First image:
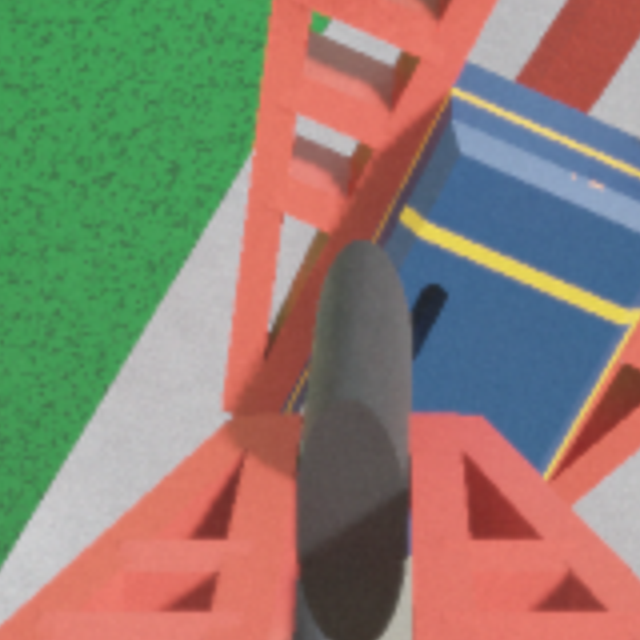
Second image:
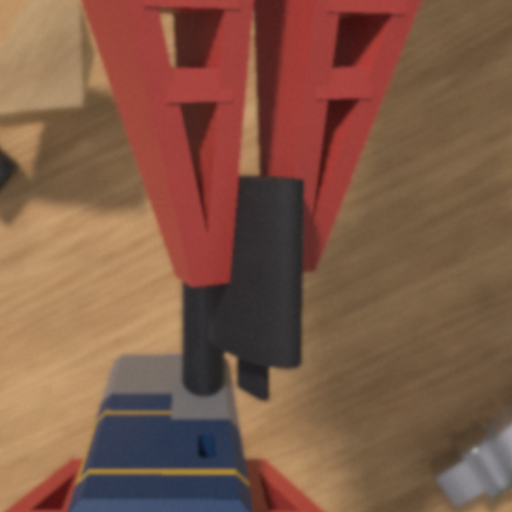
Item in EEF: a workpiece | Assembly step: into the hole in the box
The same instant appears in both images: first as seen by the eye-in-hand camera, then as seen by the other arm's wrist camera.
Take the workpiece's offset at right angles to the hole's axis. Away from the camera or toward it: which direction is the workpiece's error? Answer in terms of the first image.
Toward the camera.
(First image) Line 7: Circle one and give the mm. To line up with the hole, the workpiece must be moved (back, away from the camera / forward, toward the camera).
Back, away from the camera, 4.8 mm
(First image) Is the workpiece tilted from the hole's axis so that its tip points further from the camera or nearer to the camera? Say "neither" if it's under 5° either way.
neither
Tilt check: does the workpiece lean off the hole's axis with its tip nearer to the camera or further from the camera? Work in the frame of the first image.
nearer
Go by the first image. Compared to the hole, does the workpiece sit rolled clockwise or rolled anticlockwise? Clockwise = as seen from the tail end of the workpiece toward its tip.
anticlockwise
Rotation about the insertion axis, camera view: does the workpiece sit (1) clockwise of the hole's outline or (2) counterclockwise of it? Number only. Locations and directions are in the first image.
2
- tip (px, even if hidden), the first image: x=366, y=316
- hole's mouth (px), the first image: x=418, y=325
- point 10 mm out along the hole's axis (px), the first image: x=415, y=390
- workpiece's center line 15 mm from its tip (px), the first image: x=358, y=431
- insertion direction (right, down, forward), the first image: [0.05, -0.33, 0.94]
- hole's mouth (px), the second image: x=206, y=445
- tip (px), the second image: x=252, y=393
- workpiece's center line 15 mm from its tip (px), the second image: x=252, y=270
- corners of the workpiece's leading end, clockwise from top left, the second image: x=235, y=386, x=243, y=385, x=271, y=400, x=262, y=402
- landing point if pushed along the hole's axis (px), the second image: x=251, y=455
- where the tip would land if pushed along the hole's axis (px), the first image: x=371, y=266
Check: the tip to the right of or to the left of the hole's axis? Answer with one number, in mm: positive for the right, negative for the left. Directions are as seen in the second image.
5.6
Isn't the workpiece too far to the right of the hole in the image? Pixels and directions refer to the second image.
Yes
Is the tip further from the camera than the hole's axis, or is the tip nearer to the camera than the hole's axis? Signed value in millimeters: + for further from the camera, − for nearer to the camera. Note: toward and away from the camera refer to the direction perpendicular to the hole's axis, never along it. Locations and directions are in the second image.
-2.7
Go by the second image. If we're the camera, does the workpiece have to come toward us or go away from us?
away from us
